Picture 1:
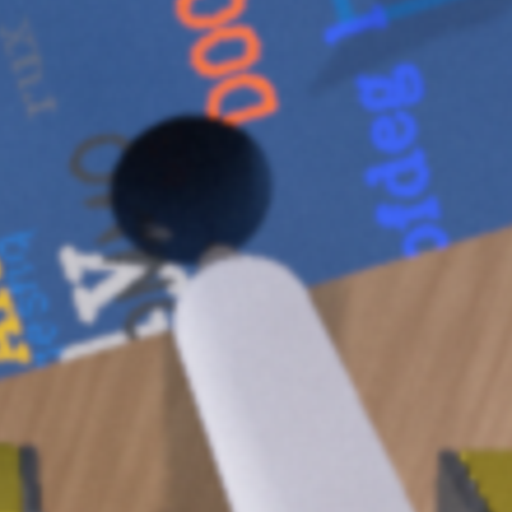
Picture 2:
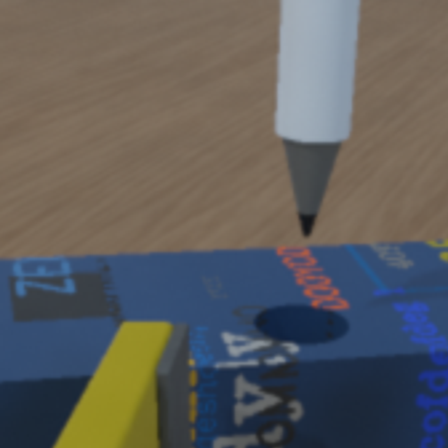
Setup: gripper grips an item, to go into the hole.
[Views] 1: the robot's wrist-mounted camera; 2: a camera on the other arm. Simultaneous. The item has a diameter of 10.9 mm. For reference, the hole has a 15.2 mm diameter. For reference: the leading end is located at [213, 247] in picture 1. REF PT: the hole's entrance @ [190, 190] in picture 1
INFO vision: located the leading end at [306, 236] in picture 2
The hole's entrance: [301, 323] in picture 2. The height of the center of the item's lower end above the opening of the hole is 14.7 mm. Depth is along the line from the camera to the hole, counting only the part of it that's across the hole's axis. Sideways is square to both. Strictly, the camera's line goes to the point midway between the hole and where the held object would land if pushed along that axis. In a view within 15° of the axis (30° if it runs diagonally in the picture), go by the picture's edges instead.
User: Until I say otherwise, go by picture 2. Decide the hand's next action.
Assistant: It's lined up and straight, so push it straight in.
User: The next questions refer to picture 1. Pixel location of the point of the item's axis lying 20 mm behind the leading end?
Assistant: [250, 338]
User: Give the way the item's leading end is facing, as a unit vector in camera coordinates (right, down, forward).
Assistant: [0.08, -0.34, 0.94]
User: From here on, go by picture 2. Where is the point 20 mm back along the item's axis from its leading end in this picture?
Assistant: [314, 106]
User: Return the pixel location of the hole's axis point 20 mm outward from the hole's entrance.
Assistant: [308, 202]
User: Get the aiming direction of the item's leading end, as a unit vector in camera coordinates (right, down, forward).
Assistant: [-0.06, 0.90, 0.43]
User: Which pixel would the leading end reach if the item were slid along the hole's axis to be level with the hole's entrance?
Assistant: [301, 323]
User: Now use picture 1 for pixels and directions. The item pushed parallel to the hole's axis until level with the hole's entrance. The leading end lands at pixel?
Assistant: [190, 190]
